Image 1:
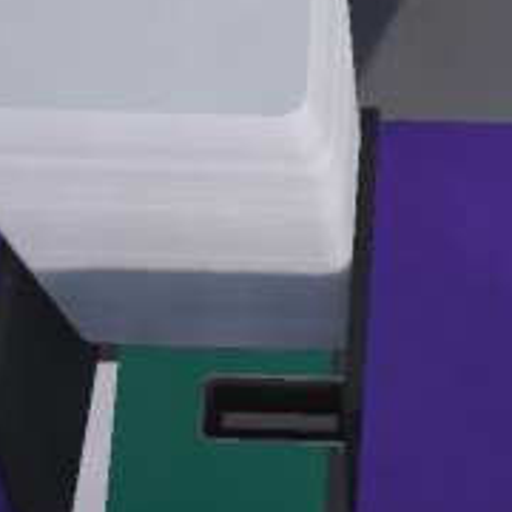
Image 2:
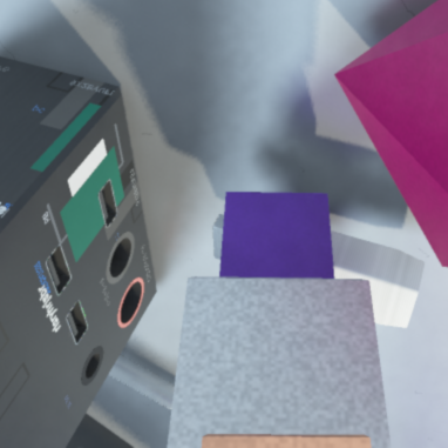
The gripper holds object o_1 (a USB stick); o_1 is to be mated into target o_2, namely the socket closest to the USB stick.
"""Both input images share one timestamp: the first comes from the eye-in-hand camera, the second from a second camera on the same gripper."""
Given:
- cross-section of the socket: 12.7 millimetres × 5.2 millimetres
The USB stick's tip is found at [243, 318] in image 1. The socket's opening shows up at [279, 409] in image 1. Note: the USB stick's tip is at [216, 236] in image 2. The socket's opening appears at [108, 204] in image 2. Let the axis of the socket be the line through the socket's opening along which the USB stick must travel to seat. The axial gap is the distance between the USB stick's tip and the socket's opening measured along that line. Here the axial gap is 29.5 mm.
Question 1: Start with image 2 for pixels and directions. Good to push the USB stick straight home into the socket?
Yes. It's lined up and straight, so push it straight in.
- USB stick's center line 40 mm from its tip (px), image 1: [155, 91]
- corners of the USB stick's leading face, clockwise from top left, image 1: [156, 284], [333, 289], [330, 354], [151, 348]
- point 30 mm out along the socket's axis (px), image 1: [245, 316]
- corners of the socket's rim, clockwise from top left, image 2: [109, 179], [117, 213], [106, 228], [98, 193]
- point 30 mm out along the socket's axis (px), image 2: [218, 236]
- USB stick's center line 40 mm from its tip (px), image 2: [378, 284]
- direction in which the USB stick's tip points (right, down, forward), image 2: [-0.95, -0.25, 0.21]
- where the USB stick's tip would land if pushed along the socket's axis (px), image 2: [107, 203]
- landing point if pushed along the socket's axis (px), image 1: [277, 410]

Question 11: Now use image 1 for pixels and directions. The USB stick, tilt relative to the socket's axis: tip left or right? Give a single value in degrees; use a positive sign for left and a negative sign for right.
0
